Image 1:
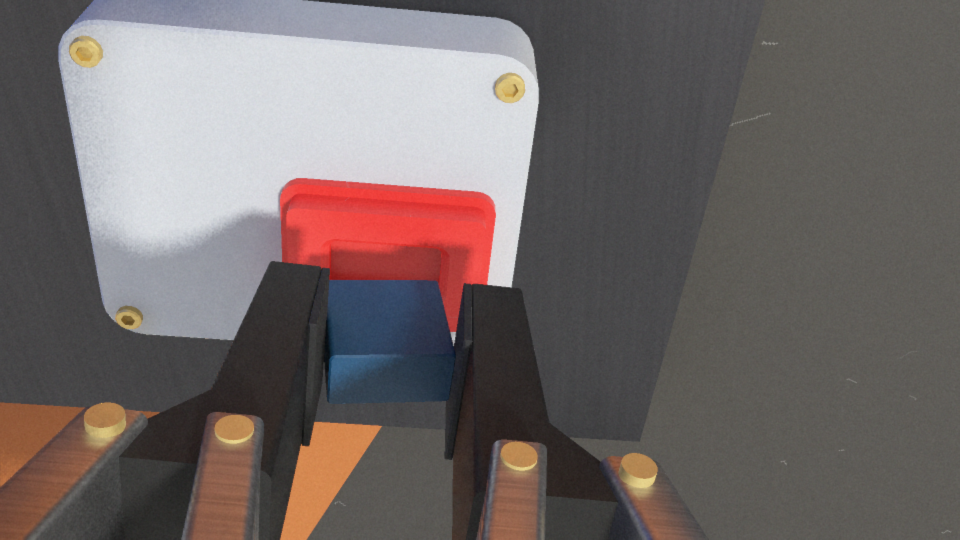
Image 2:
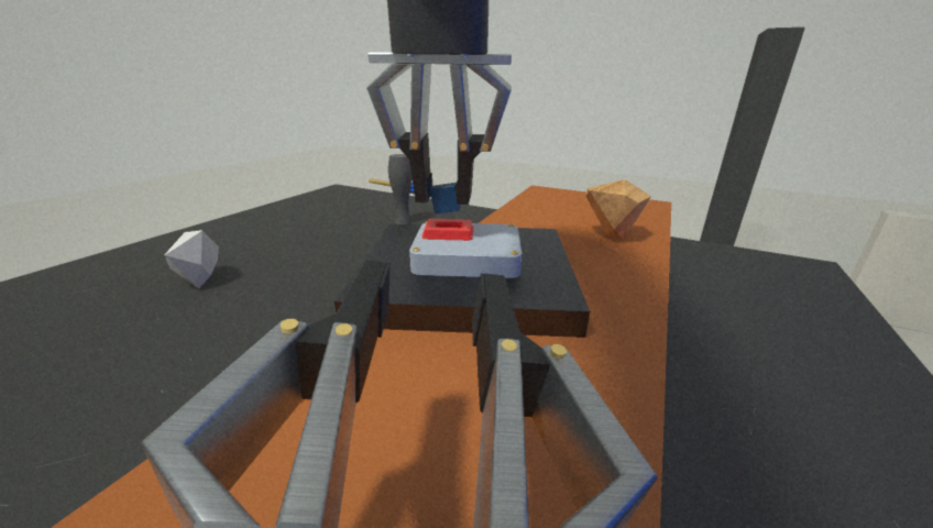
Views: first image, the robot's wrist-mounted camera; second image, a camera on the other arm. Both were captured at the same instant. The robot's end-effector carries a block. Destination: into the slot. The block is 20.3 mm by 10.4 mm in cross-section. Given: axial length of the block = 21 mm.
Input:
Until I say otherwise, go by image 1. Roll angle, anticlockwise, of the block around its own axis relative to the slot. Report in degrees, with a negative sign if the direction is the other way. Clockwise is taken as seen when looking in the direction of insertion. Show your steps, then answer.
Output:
Across its leading end, its midline runs from (322, 302) to (435, 302)
Matched to the slot, that would run from (322, 304) to (435, 300)
So it's rolled about 3° clockwise
=> -3
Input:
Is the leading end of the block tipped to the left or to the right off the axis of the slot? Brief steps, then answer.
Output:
Leading end at (379, 302)
20 mm back along its center line: (391, 377)
If it were straight, that would be at (370, 379)
The difference has a component of 21.0 px to the right
At about 6.2 px/mm, that's 21.0 / 6.2 = 3.4 mm
Its rear end leans asin(3.4 / 20) = 10° that way, so its leading end points to the left
=> Left
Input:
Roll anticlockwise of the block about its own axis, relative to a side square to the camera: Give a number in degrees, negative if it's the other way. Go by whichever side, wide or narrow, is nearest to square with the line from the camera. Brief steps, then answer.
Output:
Across its leading end, its midline runs from (322, 302) to (435, 302)
Square to the camera, that would run from (322, 311) to (435, 293)
So it's rolled about 11° clockwise
=> -11
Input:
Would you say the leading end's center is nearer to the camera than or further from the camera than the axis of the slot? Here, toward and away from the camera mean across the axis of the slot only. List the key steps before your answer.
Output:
Image 1: leading end at (379, 302), slot at (384, 273)
Image 2: leading end at (447, 210), slot at (448, 224)
Let g be the gap along the axis, d the offset away from image 1's camera, and s the offset to the right in image 1
s ≈ -0.2 mm
In image 1 it looks 5.2 mm out along the axis: 0.6 g + 0.8 d = 5.2
In image 2 it looks 11.1 mm out along the axis: 0.94 g + 0.33 d + 0.06 s = 11.1
Solving: g = 12.9 mm, d = -3.2 mm
=> Nearer
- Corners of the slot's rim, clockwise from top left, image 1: (328, 245), (442, 253), (438, 300), (328, 293)
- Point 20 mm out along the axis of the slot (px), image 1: (376, 342)
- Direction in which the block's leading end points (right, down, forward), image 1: [-0.18, -0.58, 0.80]
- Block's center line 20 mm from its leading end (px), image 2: (443, 186)
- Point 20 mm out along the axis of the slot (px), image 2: (448, 200)
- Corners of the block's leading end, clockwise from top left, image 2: (436, 210), (461, 207), (459, 211), (434, 214)
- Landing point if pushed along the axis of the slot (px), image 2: (448, 225)
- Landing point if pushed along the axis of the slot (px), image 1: (385, 259)
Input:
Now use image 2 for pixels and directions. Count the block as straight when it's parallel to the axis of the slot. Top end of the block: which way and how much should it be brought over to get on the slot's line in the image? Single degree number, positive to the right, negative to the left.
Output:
10°
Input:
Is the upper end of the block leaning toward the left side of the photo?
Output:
Yes
